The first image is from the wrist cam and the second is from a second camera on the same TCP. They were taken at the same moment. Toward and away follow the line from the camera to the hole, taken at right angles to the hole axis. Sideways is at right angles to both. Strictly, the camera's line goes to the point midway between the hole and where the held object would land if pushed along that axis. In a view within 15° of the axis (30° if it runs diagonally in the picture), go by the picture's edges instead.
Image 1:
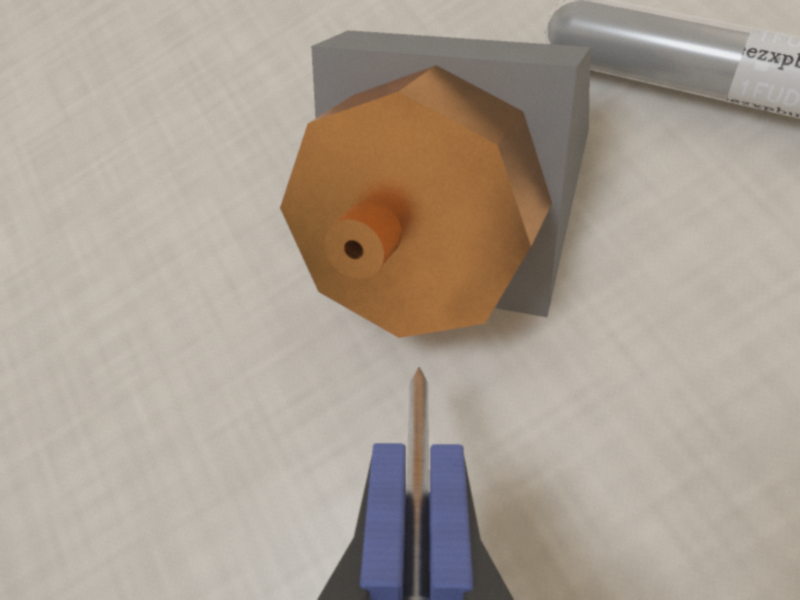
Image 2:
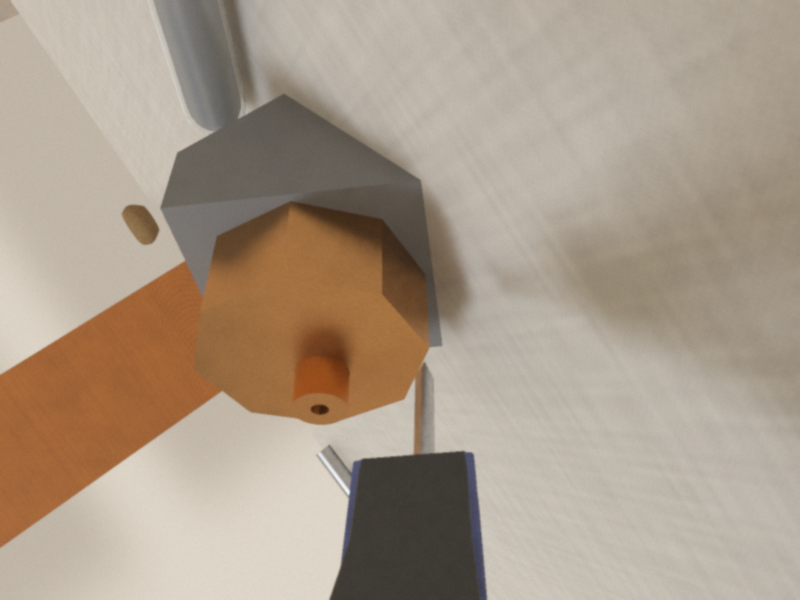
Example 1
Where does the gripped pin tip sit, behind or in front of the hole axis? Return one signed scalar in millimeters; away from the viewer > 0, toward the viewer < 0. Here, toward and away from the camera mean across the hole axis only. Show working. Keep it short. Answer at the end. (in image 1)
Image 1: tip at (419, 368), hole at (353, 249)
Image 2: tip at (424, 363), hole at (319, 409)
Let g be the gap along the axis, d the offset away from image 1's camera, and s the offset to the right in image 1
s ≈ 30.0 mm
In image 1 it looks 10.3 mm out along the axis: 0.57 g + 0.81 d - 0.12 s = 10.3
In image 2 it looks -12.8 mm out along the axis: 0.84 g + 0.16 d - 0.52 s = -12.8
Solving: g = 0.1 mm, d = 17.1 mm
Answer: 17.1

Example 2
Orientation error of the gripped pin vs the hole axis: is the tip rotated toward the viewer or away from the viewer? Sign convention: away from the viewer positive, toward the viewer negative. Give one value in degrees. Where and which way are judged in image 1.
10
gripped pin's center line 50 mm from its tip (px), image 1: (417, 518)
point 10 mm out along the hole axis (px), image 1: (336, 268)
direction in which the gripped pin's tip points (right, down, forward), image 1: [0.03, -0.49, 0.87]
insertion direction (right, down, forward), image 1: [0.34, -0.47, 0.81]
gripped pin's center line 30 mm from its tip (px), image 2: (424, 443)
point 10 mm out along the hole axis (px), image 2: (317, 441)
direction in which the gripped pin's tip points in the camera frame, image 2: [0.03, -0.49, 0.87]
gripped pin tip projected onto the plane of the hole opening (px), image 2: (424, 362)
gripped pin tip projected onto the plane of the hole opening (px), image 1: (419, 367)

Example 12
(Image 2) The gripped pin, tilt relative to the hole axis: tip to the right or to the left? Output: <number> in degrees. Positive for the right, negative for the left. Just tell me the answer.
3

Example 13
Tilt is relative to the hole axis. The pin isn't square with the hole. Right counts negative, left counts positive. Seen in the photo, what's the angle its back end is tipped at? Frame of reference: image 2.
3°
